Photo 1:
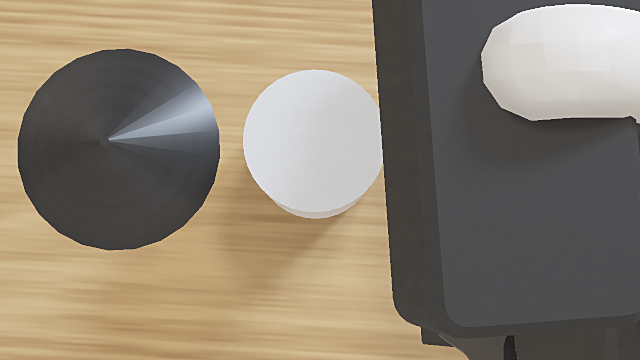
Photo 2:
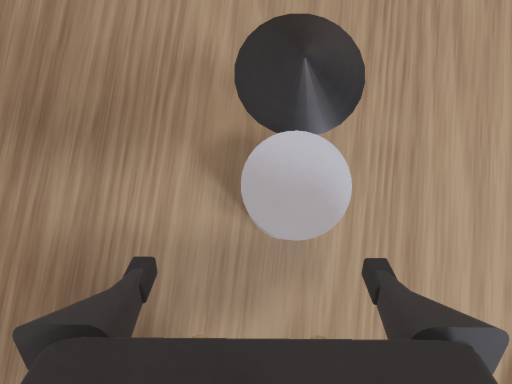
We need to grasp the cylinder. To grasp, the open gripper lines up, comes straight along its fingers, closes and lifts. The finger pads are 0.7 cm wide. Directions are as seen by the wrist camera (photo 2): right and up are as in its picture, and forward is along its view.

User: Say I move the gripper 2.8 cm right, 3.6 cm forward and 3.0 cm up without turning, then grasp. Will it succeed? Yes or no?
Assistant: Yes

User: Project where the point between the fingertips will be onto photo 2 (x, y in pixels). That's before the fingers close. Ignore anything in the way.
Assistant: (310, 195)

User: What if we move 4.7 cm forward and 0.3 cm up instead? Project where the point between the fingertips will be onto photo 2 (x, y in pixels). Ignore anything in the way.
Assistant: (258, 242)

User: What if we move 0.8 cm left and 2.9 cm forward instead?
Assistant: (242, 253)

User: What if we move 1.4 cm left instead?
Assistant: (226, 265)
